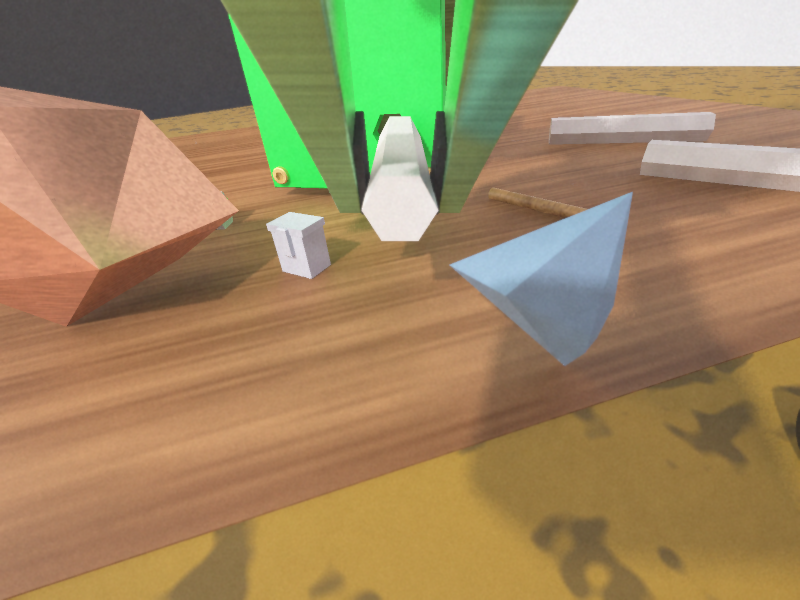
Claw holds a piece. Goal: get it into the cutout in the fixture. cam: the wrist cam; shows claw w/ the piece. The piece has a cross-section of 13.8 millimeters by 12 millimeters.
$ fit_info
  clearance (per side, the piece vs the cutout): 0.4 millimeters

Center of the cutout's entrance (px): [391, 133]
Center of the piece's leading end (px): [400, 136]
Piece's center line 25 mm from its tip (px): [400, 152]
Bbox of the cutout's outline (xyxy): [373, 113, 410, 152]
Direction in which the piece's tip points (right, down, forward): [0.00, -0.55, 0.84]
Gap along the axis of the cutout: 0.0066 m
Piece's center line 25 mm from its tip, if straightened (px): [374, 155]
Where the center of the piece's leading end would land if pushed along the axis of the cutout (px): [405, 131]

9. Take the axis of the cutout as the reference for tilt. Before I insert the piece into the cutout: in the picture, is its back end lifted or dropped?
Lifted

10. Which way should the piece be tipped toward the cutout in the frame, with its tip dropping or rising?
rising

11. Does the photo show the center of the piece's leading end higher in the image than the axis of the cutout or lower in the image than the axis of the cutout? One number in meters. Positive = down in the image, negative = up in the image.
-0.0009

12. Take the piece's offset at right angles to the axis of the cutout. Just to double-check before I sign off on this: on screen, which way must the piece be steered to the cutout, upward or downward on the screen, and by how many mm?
Downward, 0.9 mm

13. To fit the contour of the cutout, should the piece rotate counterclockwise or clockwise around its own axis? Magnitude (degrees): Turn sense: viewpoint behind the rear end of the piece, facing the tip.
Counterclockwise, 4°

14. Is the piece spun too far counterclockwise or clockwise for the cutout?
Clockwise

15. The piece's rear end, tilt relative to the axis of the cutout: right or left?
Right
